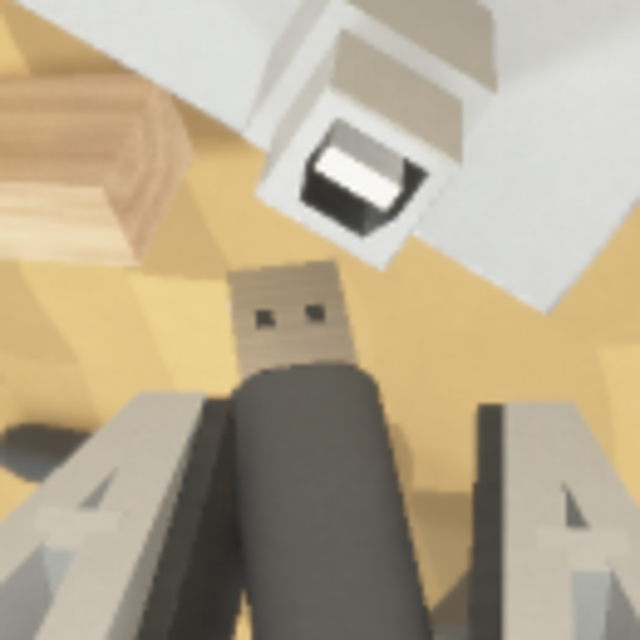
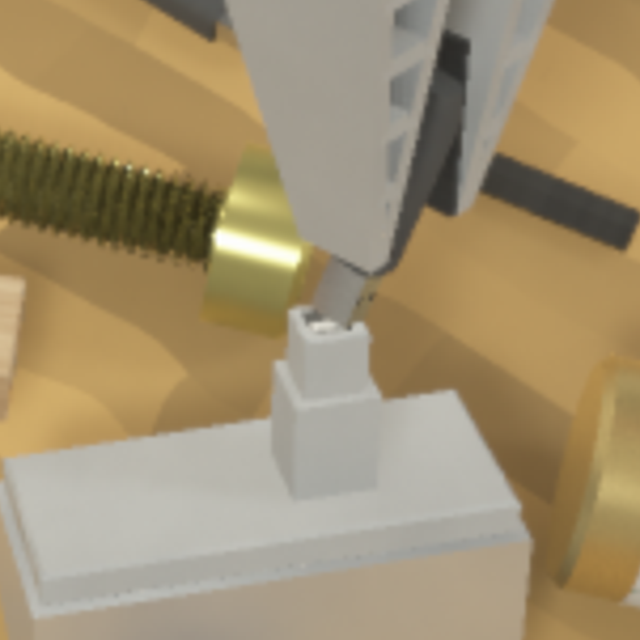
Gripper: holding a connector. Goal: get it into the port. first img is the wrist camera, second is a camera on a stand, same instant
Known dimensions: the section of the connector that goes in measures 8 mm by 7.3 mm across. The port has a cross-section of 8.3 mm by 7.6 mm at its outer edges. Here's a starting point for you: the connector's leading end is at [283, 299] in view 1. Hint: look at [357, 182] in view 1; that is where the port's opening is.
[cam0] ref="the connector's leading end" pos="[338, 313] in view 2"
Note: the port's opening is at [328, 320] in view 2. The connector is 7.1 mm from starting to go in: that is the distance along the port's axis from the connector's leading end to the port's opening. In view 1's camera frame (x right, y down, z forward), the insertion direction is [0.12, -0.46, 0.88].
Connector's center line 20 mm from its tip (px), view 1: [318, 507]
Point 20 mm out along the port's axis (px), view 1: [335, 317]
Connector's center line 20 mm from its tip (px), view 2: [378, 220]
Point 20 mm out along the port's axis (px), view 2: [332, 226]
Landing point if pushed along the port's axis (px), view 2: [337, 346]
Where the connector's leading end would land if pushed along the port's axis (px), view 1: [293, 254]

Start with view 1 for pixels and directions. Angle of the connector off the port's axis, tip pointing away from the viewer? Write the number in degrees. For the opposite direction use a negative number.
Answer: -10

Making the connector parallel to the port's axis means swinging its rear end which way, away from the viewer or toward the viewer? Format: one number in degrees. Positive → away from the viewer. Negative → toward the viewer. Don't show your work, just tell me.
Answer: -10

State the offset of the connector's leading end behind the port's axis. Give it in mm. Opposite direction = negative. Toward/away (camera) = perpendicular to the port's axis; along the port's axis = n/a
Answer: 7.1

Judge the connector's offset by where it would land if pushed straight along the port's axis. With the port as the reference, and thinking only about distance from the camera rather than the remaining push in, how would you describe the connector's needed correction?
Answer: Closer to the camera

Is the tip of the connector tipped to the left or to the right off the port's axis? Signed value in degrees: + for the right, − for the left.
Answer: -15

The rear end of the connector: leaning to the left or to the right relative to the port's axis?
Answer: Right

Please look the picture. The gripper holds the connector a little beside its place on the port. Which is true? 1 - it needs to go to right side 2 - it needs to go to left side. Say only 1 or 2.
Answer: 1

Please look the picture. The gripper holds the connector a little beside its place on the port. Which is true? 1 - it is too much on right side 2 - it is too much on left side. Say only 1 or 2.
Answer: 2

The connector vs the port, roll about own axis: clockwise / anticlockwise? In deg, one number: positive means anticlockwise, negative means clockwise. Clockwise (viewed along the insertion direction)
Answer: 34

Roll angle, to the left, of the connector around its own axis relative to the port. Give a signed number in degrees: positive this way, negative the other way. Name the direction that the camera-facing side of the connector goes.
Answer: 34
